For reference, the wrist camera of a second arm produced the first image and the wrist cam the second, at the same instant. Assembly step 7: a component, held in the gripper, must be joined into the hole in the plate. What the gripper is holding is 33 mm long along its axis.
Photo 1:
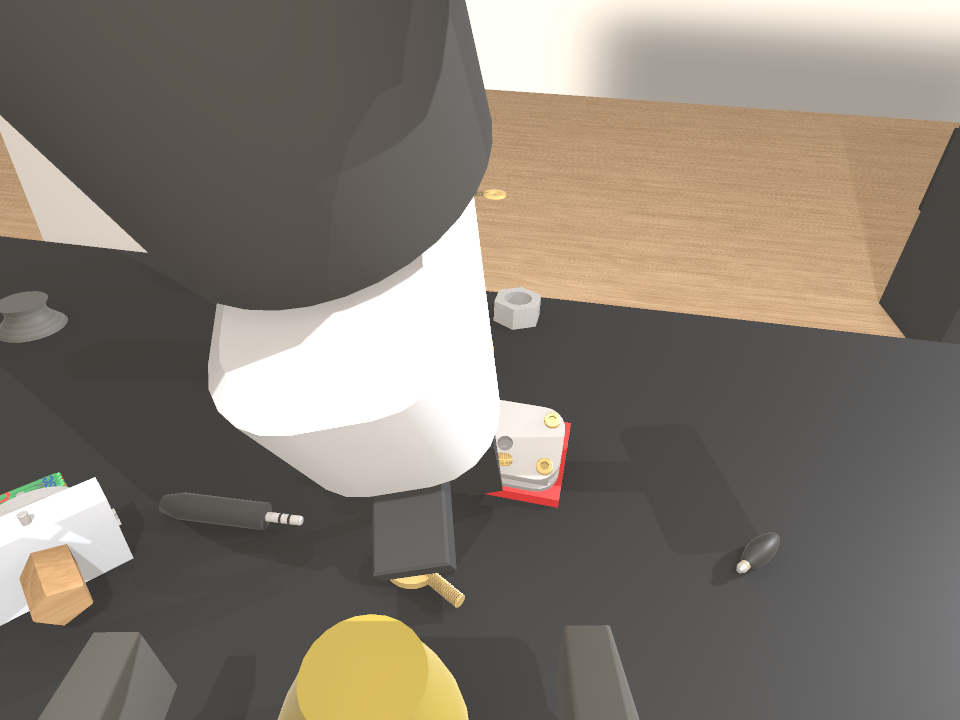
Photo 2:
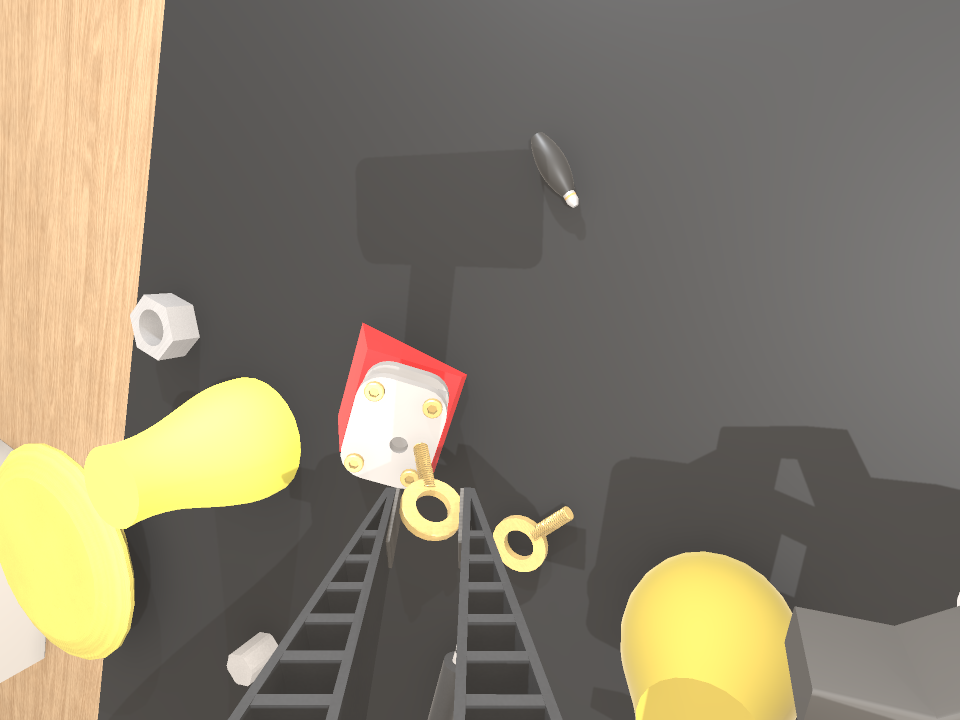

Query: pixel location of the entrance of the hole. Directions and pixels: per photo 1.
(505, 443)
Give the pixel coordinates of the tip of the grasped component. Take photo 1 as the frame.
(507, 459)
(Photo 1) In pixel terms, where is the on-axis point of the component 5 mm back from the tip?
(501, 459)
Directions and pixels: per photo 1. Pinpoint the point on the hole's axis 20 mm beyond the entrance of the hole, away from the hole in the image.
(502, 422)
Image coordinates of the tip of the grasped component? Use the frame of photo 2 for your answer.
(420, 446)
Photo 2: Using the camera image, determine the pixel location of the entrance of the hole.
(398, 445)
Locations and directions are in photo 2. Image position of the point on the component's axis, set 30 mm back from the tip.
(436, 529)
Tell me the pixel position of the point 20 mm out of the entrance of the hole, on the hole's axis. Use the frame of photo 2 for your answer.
(389, 476)
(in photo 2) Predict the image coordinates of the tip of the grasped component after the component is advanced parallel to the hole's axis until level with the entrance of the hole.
(420, 445)
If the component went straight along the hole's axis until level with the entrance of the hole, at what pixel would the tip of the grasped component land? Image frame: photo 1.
(507, 460)
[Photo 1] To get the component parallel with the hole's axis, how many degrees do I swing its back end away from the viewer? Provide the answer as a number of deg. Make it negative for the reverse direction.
15
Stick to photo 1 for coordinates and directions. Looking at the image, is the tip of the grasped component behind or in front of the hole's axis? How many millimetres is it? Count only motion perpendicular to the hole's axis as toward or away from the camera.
In front, 7 mm
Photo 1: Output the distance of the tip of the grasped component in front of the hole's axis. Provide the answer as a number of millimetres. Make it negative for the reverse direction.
7
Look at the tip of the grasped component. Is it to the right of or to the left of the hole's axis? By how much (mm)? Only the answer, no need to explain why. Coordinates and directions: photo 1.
0 mm
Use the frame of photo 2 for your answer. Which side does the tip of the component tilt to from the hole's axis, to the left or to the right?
Left
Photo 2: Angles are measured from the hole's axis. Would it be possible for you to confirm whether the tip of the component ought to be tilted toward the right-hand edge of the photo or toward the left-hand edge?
It ought to be tilted toward the right-hand edge.
